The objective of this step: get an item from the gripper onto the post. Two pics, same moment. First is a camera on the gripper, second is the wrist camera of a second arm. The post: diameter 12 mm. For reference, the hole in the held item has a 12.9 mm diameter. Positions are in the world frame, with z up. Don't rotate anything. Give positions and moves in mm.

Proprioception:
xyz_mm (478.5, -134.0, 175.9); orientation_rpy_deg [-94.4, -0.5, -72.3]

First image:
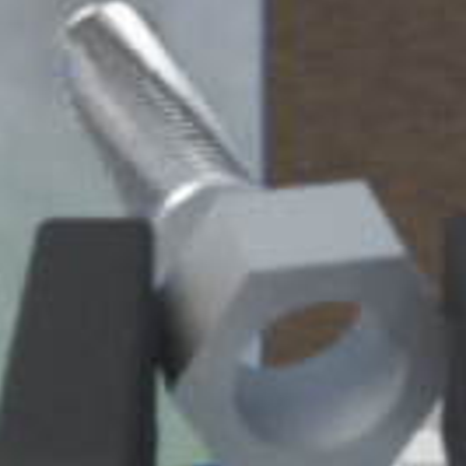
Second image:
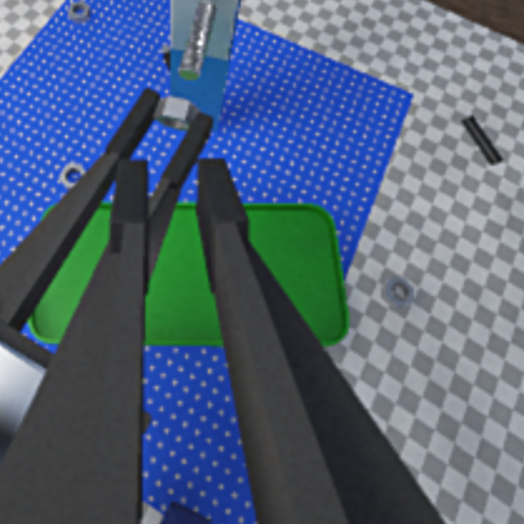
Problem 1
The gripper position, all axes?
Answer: (478.5, -134.0, 175.9)
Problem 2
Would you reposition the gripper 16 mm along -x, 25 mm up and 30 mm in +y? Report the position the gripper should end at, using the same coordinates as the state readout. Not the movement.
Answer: (462.5, -104.0, 200.9)
